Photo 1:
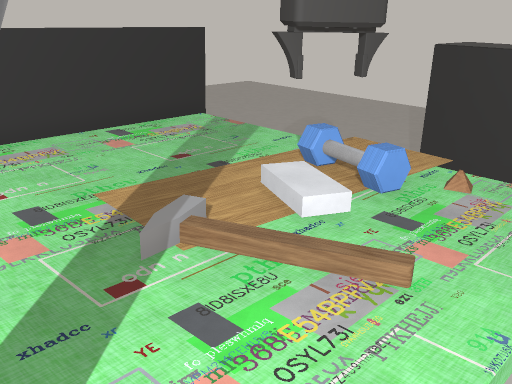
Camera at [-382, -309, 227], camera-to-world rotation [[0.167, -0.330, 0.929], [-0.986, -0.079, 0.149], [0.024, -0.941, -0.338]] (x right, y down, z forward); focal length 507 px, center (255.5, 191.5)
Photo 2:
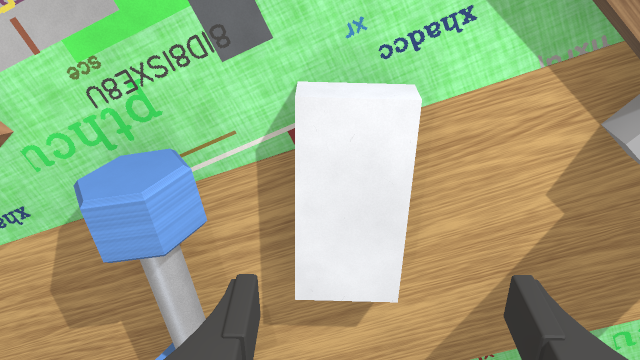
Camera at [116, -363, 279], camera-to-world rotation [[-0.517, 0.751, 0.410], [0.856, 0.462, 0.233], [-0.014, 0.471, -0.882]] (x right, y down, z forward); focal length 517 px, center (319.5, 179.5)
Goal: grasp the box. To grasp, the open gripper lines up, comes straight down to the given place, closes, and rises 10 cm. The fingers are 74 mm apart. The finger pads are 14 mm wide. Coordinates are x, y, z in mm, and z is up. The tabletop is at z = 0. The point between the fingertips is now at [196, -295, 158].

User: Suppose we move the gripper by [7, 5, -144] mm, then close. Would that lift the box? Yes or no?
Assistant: Yes

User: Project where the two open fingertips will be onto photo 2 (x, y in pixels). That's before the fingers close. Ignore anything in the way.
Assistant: [292, 134] and [426, 133]

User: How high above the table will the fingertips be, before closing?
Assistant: 14 mm

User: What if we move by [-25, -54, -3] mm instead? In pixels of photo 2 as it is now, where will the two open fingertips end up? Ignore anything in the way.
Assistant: [124, 138] and [407, 138]

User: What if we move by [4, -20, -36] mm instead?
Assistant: [215, 212] and [424, 213]

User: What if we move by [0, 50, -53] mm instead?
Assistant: [381, 258] and [561, 258]
